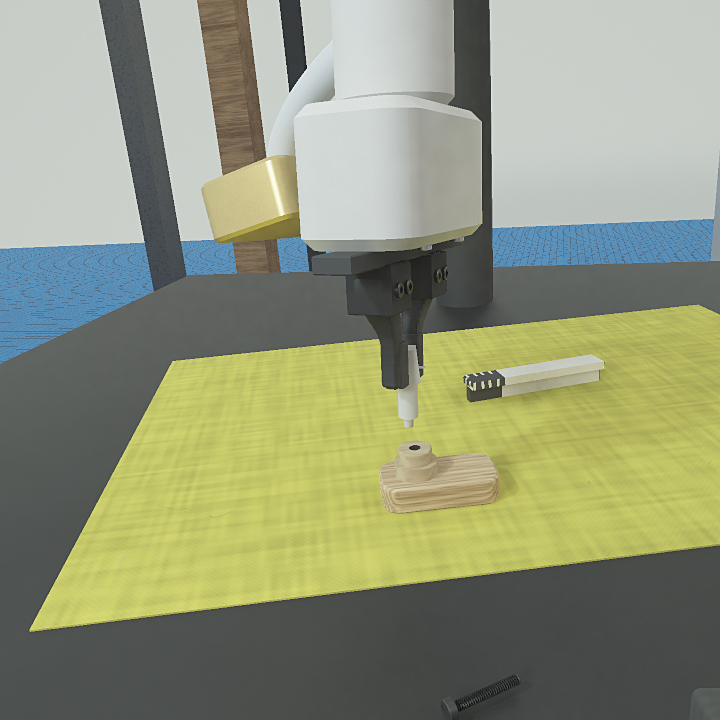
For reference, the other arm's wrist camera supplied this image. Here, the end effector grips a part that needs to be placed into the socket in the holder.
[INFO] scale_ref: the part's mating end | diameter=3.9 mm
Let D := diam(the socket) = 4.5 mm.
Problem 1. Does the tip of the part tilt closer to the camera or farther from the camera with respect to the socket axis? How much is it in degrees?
2 degrees farther
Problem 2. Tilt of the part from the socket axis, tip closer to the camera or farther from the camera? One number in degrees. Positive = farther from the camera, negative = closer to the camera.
2
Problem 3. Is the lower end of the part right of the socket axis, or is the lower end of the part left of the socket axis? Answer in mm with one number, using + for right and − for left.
-2
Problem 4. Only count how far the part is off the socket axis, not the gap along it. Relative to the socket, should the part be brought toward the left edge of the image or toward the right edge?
It should be brought toward the right edge.
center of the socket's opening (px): (414, 447)
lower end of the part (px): (408, 425)
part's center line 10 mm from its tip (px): (408, 403)
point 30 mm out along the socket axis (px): (410, 378)
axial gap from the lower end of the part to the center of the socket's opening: 10 mm
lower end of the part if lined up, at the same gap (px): (413, 424)
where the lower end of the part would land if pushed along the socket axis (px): (410, 448)
